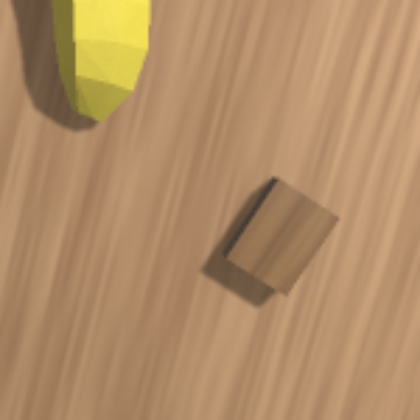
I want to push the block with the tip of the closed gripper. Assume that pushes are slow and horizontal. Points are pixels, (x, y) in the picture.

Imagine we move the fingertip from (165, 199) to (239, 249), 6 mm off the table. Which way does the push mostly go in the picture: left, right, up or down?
right

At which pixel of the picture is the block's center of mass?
(279, 235)

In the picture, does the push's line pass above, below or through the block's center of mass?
Below it

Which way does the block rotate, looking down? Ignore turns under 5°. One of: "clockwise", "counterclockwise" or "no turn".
counterclockwise
